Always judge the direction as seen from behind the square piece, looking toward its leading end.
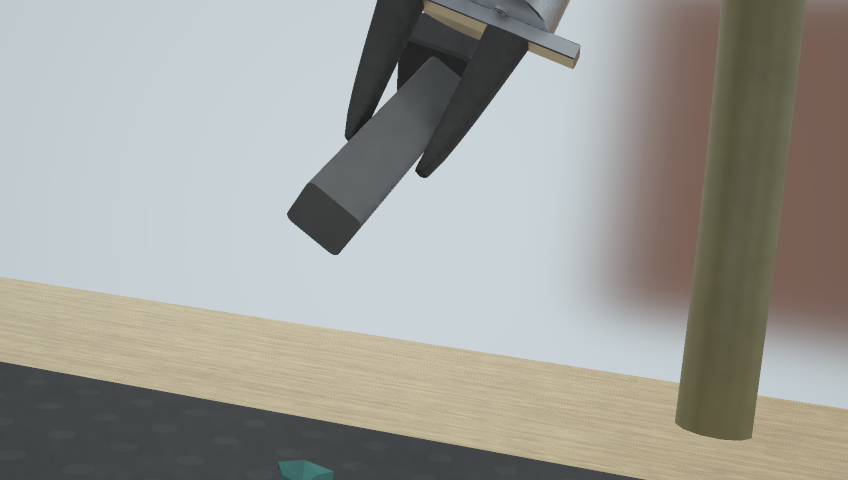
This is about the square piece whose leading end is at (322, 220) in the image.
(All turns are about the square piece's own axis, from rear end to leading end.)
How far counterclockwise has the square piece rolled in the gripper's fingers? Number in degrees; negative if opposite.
21

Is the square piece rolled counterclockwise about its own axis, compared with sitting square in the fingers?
Yes
